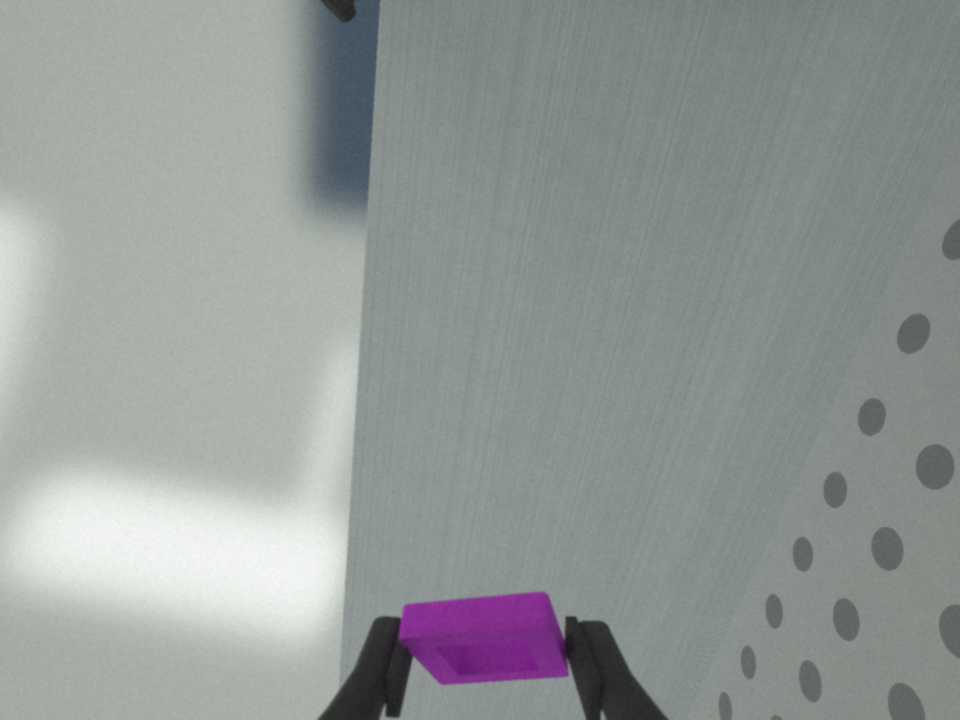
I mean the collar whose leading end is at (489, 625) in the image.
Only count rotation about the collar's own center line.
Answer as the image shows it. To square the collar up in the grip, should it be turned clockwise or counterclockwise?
Clockwise
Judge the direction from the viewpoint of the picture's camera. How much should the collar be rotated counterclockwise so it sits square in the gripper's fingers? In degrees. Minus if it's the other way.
-15
